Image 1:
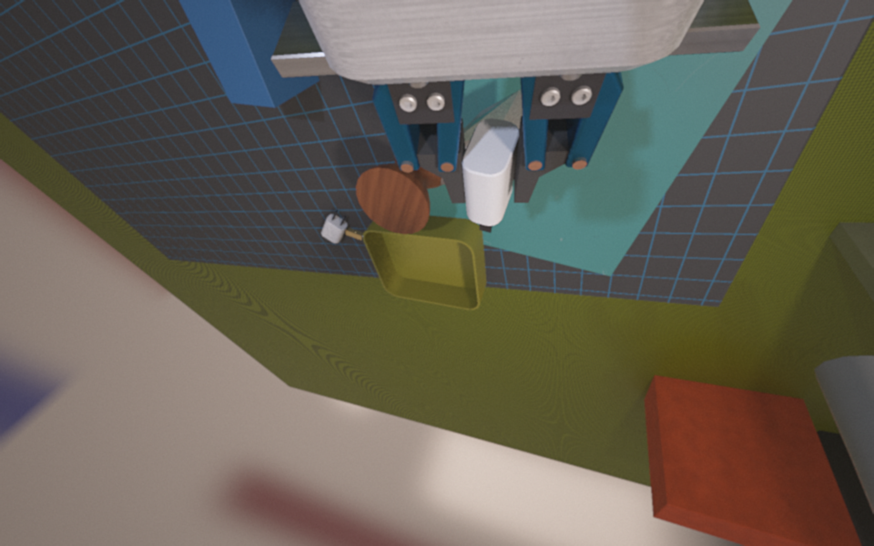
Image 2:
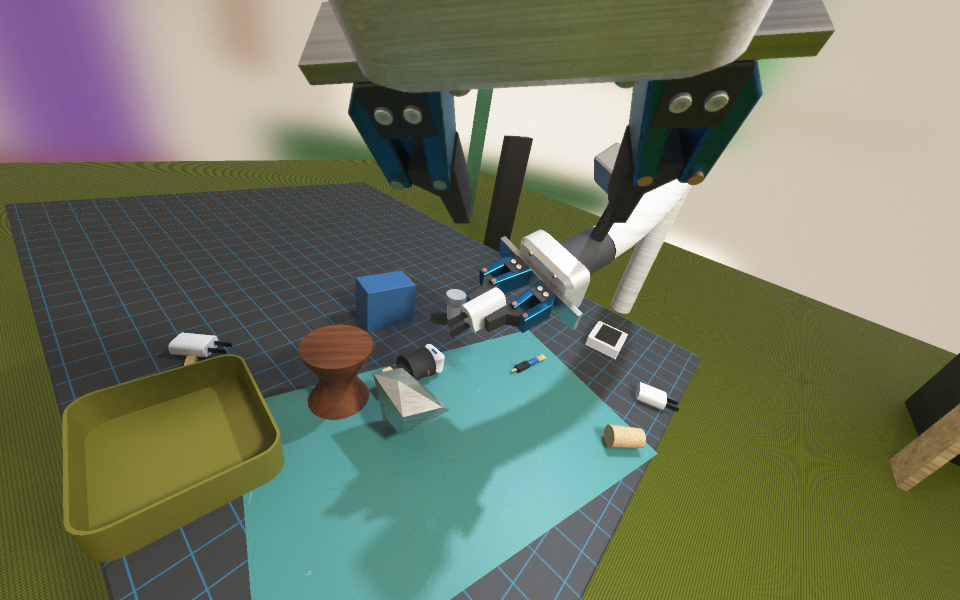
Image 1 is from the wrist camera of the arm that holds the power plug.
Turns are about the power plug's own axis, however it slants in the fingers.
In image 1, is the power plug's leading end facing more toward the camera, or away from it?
away

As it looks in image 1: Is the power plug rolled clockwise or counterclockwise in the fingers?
clockwise
